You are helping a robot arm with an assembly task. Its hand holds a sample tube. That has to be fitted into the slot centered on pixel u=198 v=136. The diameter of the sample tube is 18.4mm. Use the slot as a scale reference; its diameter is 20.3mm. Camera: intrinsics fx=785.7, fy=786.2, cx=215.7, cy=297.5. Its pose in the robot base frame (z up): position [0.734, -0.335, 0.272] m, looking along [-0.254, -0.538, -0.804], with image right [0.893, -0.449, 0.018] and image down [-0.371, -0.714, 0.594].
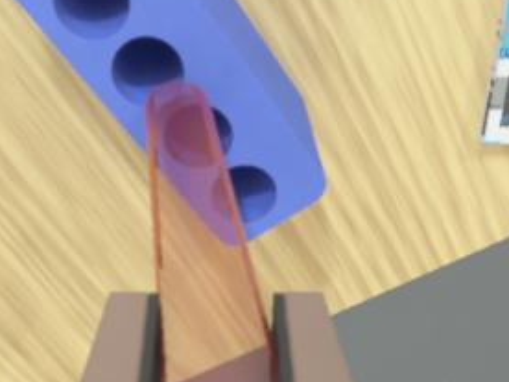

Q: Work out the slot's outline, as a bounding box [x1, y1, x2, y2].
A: [163, 103, 232, 168]
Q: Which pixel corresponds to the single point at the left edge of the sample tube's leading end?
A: (148, 111)
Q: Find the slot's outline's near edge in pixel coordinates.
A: (199, 103)
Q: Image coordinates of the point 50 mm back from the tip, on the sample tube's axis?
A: (190, 188)
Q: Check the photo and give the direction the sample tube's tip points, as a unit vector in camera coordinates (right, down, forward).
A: [-0.10, -0.54, 0.83]
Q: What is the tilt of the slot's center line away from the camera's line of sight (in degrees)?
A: 25 deg
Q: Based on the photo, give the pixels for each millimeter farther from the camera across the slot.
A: 3.2
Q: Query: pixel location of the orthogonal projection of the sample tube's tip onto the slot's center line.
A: (198, 143)
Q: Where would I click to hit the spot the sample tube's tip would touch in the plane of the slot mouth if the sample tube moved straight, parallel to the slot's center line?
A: (178, 105)
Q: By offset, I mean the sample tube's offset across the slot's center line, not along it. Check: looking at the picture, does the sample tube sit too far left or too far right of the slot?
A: Too far left
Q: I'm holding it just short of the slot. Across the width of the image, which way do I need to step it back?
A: To the right.
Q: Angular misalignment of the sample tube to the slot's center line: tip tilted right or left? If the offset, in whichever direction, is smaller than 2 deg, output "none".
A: Left
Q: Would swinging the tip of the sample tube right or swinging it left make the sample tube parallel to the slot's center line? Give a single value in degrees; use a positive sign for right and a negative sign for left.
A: 4
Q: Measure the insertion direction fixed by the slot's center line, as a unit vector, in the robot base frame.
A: [0.00, 0.00, -1.00]
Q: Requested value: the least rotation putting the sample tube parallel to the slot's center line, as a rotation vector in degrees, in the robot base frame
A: [1, -6, 0]
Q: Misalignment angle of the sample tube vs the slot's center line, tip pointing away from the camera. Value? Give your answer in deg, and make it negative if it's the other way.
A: 4
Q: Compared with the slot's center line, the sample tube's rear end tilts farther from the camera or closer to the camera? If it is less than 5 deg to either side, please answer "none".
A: none
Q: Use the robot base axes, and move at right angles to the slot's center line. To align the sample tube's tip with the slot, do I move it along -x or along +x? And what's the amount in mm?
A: +x, 0.6 mm
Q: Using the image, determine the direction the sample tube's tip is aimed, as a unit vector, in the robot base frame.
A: [-0.10, -0.02, -1.00]
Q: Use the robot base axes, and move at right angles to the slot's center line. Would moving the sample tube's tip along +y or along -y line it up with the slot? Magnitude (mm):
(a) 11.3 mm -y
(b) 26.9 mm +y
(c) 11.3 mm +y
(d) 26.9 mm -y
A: a
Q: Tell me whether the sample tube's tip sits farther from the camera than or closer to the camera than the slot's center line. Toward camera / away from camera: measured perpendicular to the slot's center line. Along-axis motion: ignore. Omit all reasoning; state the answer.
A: Closer
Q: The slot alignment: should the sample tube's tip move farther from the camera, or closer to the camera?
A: Farther
